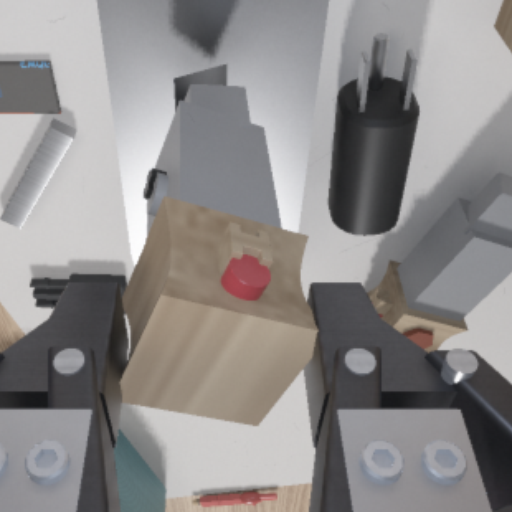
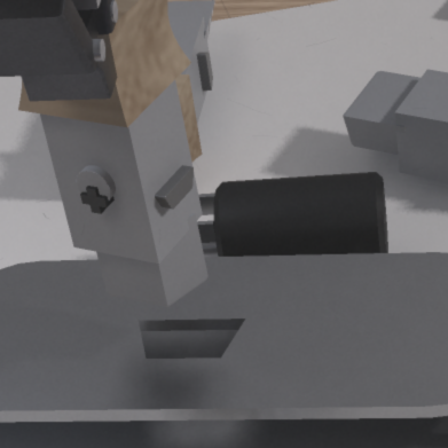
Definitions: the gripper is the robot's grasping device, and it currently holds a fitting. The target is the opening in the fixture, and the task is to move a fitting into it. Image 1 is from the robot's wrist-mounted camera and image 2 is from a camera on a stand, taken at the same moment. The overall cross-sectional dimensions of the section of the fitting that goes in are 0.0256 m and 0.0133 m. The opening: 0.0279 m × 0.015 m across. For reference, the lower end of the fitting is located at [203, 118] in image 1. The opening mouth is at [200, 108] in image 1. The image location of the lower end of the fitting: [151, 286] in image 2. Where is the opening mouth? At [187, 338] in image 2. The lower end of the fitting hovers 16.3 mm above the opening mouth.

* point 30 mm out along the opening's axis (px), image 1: [199, 171]
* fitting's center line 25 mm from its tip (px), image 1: [205, 174]
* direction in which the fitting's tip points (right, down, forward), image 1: [-0.04, -0.70, 0.72]
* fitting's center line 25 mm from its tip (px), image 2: [132, 202]
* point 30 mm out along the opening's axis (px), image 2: [170, 244]
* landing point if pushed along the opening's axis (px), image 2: [161, 336]
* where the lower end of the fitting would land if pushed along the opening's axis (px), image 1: [203, 86]
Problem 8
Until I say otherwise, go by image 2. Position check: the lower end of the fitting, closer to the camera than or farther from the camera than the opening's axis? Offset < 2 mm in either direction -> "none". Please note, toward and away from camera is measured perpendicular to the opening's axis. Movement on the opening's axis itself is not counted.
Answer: farther
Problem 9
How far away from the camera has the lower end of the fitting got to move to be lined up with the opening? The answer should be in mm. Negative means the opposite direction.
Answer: -3
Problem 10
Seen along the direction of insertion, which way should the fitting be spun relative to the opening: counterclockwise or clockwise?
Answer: It should be spun counterclockwise.
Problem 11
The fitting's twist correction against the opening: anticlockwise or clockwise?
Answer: The twist correction is anticlockwise.
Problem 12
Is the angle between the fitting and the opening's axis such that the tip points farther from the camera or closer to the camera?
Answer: closer
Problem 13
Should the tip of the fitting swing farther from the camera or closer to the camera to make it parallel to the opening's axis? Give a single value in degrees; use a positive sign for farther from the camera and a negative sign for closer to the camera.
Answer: 3
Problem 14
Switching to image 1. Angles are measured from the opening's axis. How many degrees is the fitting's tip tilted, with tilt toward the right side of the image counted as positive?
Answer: -2°
